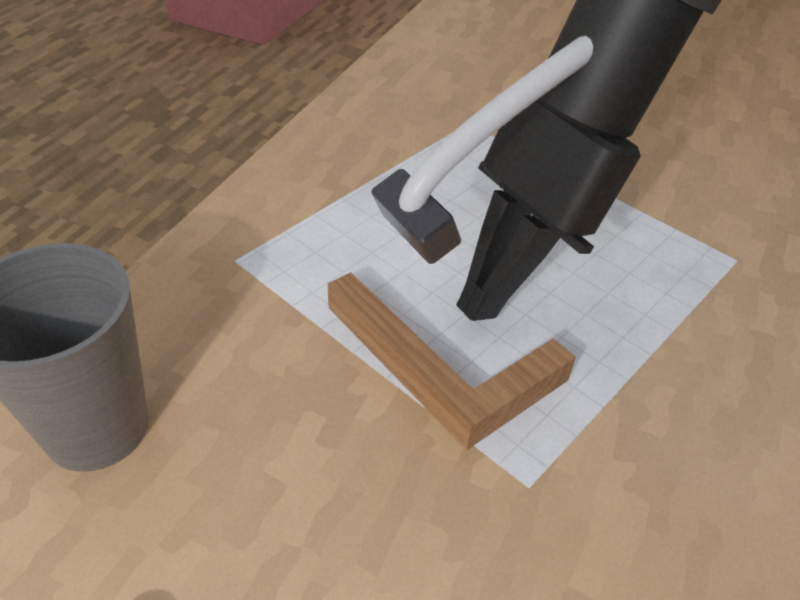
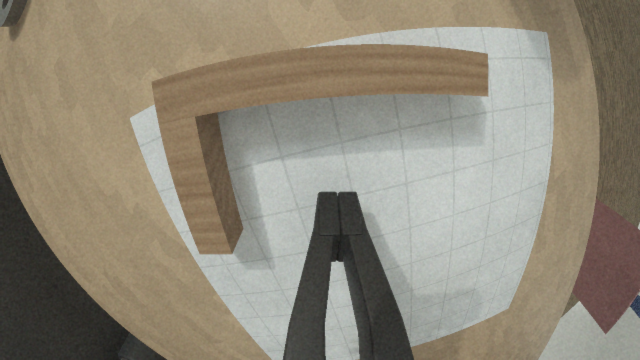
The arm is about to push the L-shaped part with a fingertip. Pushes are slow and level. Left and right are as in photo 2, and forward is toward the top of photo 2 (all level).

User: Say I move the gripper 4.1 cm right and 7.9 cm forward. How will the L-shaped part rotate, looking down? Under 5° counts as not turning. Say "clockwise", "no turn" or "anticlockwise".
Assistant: anticlockwise

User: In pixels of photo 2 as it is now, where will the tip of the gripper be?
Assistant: [429, 47]

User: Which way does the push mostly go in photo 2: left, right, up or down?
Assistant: up

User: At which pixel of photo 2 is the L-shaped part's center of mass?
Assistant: [278, 111]

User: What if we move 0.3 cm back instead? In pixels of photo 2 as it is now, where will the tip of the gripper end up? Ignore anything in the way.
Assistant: [335, 214]
